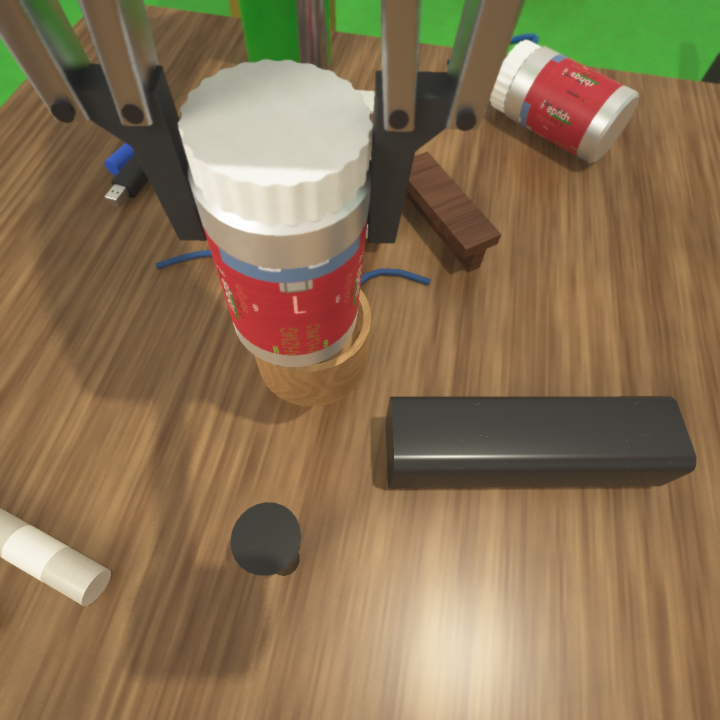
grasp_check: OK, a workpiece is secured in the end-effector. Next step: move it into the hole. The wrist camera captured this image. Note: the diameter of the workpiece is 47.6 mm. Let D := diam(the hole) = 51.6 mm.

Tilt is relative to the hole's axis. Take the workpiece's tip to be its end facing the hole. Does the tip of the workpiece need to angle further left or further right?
Further right
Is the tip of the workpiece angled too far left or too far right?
Too far left
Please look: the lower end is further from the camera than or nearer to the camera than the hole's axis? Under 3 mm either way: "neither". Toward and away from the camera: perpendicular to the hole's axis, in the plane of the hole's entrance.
nearer
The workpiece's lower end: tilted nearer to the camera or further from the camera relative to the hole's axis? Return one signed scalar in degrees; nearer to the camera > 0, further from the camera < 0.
-2
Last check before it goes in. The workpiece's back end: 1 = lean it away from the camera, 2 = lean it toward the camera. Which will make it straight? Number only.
1
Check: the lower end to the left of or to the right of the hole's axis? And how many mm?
5.3 mm left
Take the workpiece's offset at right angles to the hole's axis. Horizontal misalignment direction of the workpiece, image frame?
left
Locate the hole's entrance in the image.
(308, 316)
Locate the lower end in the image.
(295, 315)
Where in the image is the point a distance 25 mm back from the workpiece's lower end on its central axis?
(292, 275)
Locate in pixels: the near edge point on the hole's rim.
(315, 364)
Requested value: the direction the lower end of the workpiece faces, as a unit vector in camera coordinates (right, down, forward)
[-0.06, 0.46, 0.88]
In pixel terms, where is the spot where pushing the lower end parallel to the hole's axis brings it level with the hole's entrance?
(302, 355)
